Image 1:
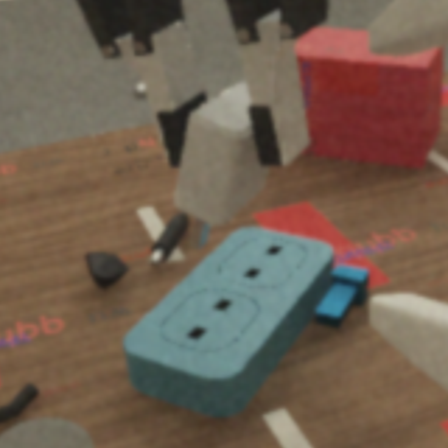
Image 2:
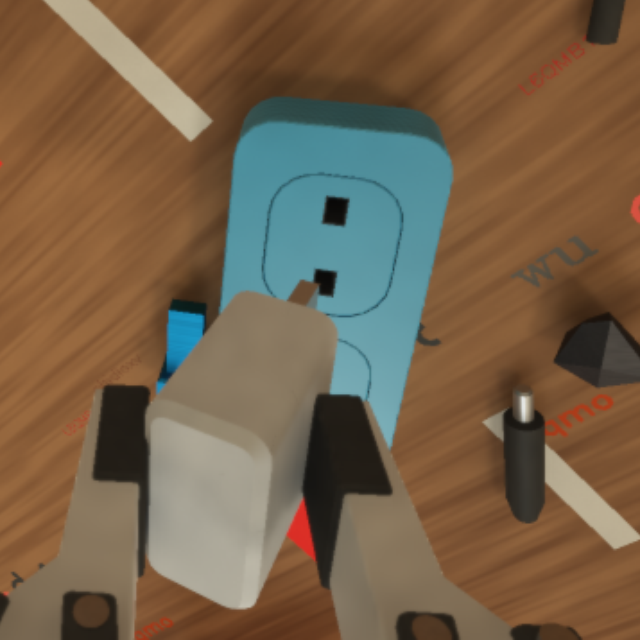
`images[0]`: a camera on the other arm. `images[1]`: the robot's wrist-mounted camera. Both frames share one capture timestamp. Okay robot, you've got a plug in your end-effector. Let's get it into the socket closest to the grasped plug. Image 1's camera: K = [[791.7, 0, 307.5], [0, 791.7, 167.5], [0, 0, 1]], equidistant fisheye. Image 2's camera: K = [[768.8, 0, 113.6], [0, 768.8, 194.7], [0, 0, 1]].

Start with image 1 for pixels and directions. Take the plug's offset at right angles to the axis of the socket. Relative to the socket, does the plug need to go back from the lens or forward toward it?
Back from the lens, 4.0 mm.
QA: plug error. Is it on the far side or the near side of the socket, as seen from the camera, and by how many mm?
Near side, 4.0 mm
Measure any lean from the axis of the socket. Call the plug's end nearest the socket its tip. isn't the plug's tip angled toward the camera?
no
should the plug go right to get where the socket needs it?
no
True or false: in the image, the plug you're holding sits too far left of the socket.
False
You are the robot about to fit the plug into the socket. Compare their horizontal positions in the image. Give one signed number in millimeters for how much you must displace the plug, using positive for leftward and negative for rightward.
+3.8 mm
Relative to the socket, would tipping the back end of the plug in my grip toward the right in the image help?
No
